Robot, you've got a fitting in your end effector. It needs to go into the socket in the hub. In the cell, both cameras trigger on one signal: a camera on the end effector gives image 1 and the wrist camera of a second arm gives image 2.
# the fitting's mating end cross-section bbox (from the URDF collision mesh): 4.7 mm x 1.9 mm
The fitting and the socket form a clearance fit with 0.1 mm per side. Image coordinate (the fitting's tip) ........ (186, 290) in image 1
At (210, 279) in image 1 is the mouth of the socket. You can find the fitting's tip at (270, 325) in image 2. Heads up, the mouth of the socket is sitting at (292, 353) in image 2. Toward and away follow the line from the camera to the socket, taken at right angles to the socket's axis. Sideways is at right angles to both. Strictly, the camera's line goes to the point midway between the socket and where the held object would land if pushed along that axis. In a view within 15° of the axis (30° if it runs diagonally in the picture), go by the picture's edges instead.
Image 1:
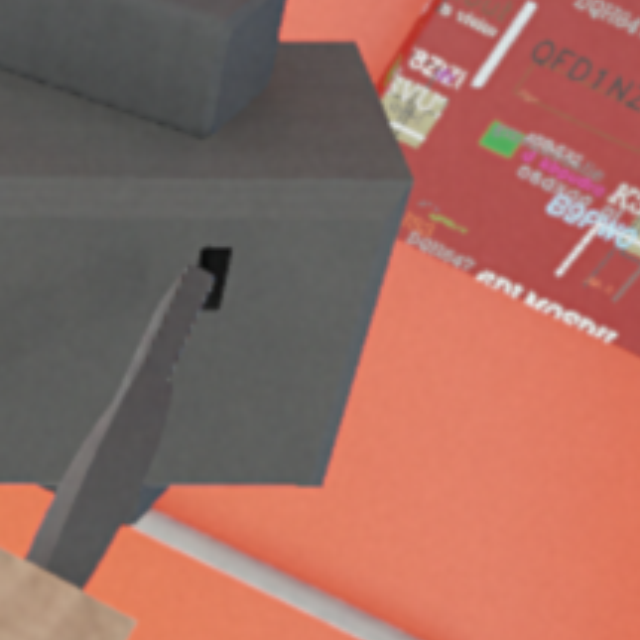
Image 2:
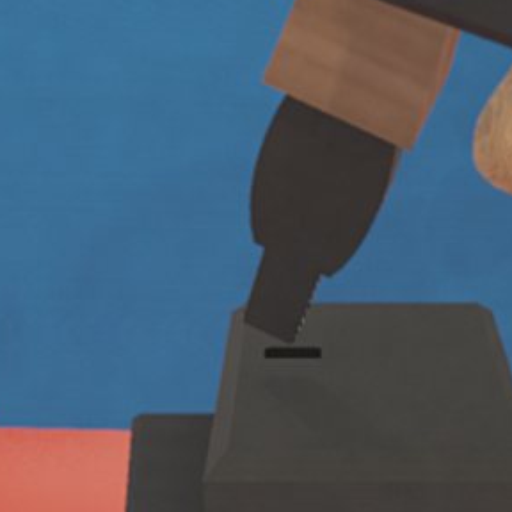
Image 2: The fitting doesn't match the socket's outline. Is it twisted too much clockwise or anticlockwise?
clockwise
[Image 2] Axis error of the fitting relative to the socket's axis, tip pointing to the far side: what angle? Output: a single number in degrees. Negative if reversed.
25
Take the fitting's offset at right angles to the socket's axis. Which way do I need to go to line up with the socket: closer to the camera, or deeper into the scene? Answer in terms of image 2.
Deeper into the scene.
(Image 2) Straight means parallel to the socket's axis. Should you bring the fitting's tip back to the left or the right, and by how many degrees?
The right, 14°
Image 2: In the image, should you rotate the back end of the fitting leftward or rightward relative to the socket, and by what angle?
Leftward, 14°
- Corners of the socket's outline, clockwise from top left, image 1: (200, 246), (233, 246), (219, 311), (187, 311)
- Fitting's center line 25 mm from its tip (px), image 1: (39, 612)
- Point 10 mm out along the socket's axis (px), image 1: (235, 375)
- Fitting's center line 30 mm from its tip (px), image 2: (380, 16)
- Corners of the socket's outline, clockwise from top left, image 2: (264, 347), (321, 347), (321, 358), (263, 358)
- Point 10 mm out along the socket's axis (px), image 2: (291, 242)
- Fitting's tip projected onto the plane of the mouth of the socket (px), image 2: (271, 366)
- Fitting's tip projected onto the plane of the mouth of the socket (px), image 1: (178, 255)
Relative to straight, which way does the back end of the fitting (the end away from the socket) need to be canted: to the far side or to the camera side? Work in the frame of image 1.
Camera side
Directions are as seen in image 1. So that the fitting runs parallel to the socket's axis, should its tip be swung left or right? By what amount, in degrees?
Left, 28°
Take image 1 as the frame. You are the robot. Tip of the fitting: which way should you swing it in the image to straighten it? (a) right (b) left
b
